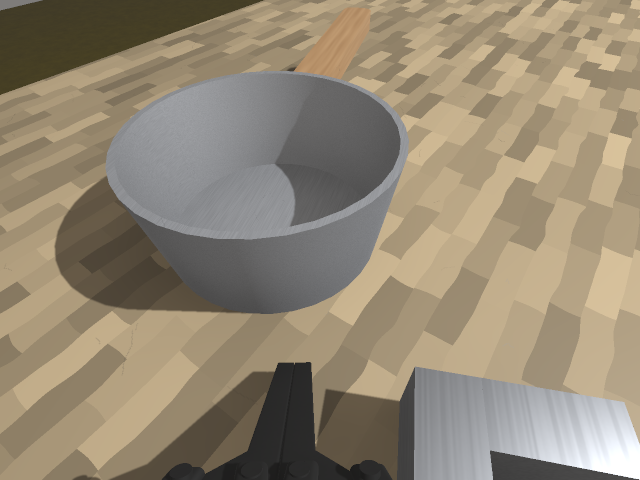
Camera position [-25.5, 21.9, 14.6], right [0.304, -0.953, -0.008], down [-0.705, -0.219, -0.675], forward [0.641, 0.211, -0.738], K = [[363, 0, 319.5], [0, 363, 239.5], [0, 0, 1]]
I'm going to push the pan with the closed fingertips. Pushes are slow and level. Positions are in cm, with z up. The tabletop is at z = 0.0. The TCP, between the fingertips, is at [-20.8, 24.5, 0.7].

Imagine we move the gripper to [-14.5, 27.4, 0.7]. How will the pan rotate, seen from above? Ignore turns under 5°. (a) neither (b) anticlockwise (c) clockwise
a

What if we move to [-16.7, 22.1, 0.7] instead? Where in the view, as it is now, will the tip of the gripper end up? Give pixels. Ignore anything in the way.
[379, 311]
